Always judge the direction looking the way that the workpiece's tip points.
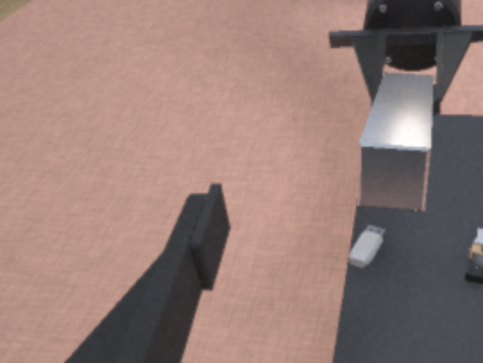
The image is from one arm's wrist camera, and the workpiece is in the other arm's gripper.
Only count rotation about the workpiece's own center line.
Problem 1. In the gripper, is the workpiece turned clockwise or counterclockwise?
Counterclockwise
